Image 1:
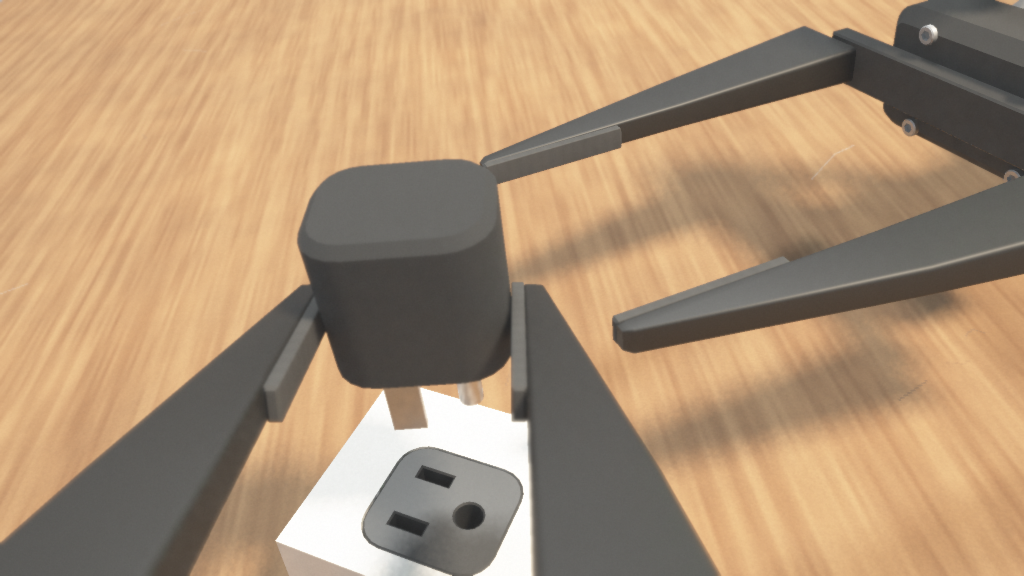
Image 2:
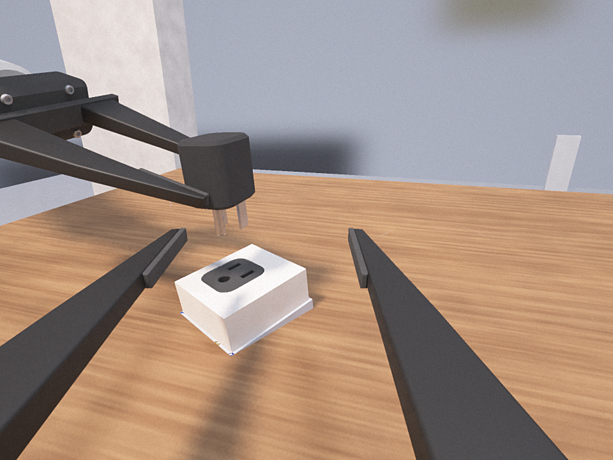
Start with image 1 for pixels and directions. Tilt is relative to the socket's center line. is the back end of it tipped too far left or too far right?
left
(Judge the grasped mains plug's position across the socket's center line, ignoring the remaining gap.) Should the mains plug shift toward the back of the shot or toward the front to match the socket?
Toward the front
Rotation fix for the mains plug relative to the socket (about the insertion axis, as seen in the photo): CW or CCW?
CW
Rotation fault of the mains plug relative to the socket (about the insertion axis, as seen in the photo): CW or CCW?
CCW
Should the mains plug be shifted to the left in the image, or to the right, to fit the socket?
It should be shifted to the left.
